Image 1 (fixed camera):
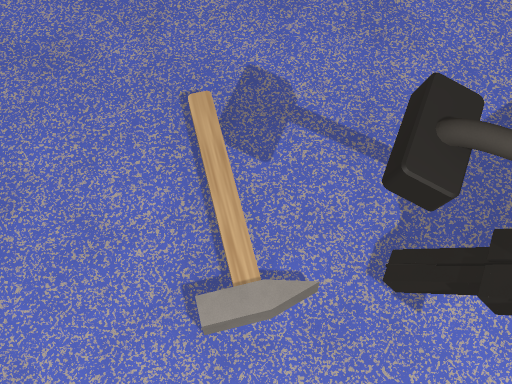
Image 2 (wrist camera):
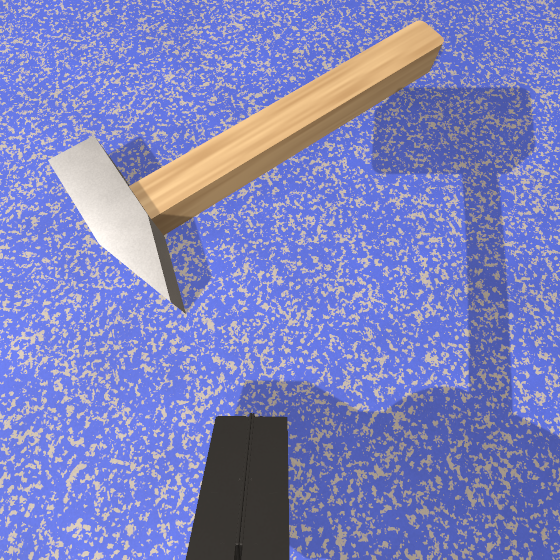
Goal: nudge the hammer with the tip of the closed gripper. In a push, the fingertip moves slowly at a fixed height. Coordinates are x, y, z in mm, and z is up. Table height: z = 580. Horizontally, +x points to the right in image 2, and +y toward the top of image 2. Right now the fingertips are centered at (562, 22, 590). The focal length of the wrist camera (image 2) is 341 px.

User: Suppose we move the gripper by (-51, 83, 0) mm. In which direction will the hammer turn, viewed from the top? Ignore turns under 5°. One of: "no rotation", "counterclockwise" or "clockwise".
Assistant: clockwise

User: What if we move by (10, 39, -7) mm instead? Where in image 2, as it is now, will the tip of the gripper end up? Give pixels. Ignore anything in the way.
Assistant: (278, 326)
